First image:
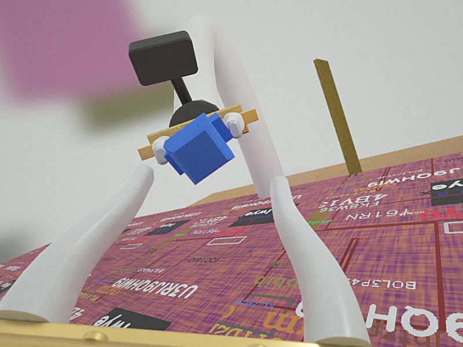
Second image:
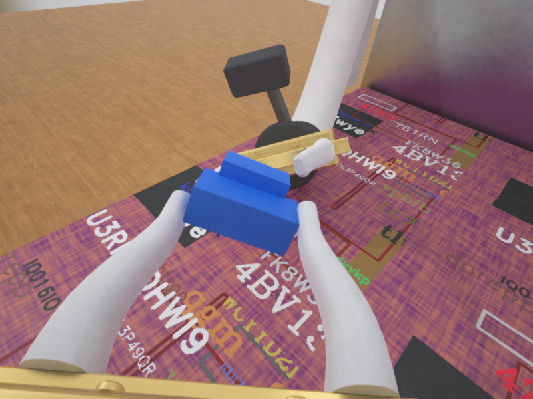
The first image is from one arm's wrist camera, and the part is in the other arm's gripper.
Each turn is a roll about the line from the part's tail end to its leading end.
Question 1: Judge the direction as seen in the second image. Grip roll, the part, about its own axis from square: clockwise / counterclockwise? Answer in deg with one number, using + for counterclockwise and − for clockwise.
-17
